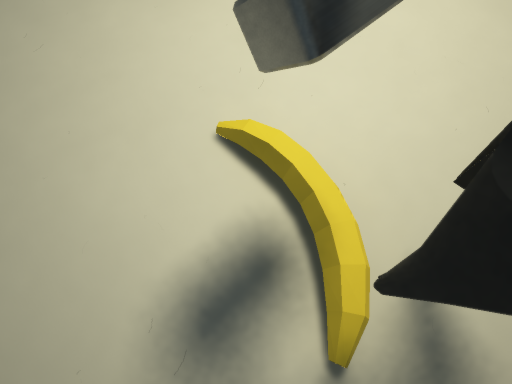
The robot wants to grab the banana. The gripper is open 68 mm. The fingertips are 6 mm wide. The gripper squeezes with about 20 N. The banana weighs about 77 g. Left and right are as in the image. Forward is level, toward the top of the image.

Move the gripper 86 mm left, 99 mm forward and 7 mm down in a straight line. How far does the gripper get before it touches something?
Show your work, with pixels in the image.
Path of the gripper's tip: [424, 229] to [247, 89]
Height above the table: 53 mm to 46 mm
Nothing is in the way.
Answer: All the way
